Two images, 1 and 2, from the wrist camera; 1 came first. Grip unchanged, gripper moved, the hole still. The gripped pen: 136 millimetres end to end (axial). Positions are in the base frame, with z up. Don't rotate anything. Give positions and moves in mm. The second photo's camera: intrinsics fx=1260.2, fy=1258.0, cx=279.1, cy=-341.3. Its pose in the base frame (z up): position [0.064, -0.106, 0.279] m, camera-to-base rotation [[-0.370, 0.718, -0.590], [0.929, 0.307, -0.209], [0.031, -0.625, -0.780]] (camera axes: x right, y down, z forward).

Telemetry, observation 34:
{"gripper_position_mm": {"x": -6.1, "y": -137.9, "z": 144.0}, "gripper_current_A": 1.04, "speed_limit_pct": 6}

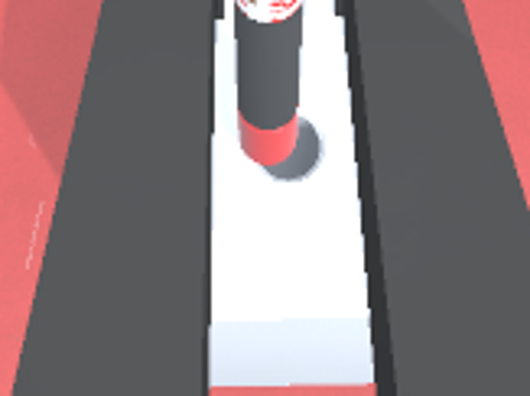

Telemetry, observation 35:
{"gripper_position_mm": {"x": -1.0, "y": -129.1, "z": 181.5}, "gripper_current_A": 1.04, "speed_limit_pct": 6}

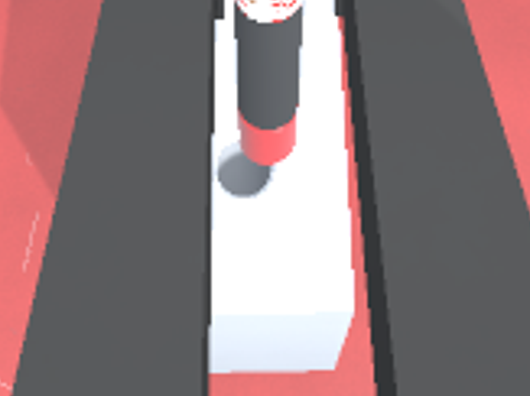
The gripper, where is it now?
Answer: {"x": -1.0, "y": -129.1, "z": 181.5}
